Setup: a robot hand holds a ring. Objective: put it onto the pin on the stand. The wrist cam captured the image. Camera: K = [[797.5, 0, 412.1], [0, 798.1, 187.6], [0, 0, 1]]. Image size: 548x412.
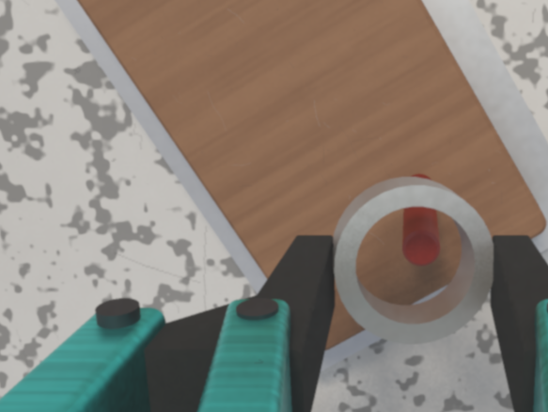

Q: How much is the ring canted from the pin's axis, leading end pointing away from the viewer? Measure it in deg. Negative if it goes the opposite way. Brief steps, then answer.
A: Leading end at (406, 251)
10 mm back along its center line: (416, 266)
If it were straight, that would be at (406, 275)
The difference has a component of 8.0 px toward the viewer
At about 6.58 px/mm, that's 8.0 / 6.58 = 1.2 mm
Its back end leans asin(1.2 / 10) = 7° that way, so its leading end points away from the viewer
Final answer: 7
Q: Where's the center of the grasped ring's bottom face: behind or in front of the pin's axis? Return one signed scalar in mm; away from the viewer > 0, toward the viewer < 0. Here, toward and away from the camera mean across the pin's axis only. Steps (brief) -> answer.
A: Leading end at (406, 251), pin at (421, 249)
Gap along the axis ≈ 7.1 mm
Pushed straight on, it lands at (407, 236)
Its miss has a component of 13.1 px toward the viewer
Scale that way ≈ 5.79 px/mm
Offset = 13.1 / 5.79 = 2.3 mm
Final answer: -2.3
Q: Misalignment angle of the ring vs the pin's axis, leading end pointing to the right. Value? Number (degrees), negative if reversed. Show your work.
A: Leading end at (406, 251)
10 mm back along its center line: (416, 266)
If it were straight, that would be at (406, 275)
The difference has a component of 9.9 px to the right
At about 7.02 px/mm, that's 9.9 / 7.02 = 1.4 mm
Its back end leans asin(1.4 / 10) = 8° that way, so its leading end points to the left
Final answer: -8
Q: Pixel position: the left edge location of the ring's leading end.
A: (331, 254)
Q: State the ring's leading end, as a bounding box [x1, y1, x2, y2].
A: [331, 176, 480, 323]
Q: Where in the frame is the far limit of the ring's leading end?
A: (408, 323)
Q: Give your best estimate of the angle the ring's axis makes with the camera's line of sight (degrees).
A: 15°
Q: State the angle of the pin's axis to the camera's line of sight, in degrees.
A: 20°
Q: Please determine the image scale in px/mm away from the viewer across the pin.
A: 5.8
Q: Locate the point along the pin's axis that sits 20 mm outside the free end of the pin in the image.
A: (422, 297)
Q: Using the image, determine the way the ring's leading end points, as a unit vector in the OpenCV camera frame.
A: [-0.14, -0.14, 0.98]
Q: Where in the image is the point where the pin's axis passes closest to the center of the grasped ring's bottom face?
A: (421, 264)
